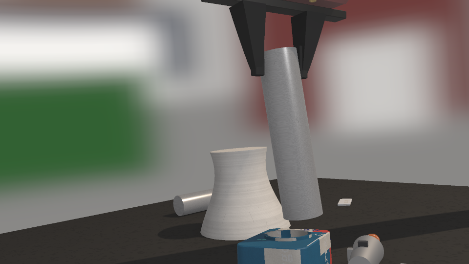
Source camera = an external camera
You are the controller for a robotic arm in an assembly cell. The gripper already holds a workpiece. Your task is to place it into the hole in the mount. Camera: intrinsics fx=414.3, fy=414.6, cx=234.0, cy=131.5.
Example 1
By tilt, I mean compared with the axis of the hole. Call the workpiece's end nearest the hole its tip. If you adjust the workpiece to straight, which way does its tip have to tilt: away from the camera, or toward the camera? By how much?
Toward the camera, 5 degrees

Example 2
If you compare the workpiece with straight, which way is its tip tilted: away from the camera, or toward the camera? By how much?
Away from the camera, 5 degrees

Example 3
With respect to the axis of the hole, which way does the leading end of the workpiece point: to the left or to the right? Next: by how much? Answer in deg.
6 degrees right

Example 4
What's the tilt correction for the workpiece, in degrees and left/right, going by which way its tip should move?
6° left

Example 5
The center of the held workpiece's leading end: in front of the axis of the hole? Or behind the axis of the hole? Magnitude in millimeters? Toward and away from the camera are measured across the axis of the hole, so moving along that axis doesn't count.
Can't tell exactly from this view: probably between 1.0 mm behind and 18.0 mm behind. I'd look again from closer, or from another side.
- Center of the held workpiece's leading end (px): (303, 215)
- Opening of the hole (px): (287, 233)
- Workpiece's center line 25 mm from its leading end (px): (297, 180)
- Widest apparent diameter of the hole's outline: 41 px
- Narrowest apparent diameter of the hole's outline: 7 px
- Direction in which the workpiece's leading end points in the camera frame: [0.16, 0.99, 0.00]
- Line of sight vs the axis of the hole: 80 degrees
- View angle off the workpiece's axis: 77 degrees
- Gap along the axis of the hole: 11.7 mm
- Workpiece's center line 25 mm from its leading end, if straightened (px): (301, 180)
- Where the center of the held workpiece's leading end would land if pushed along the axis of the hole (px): (304, 231)
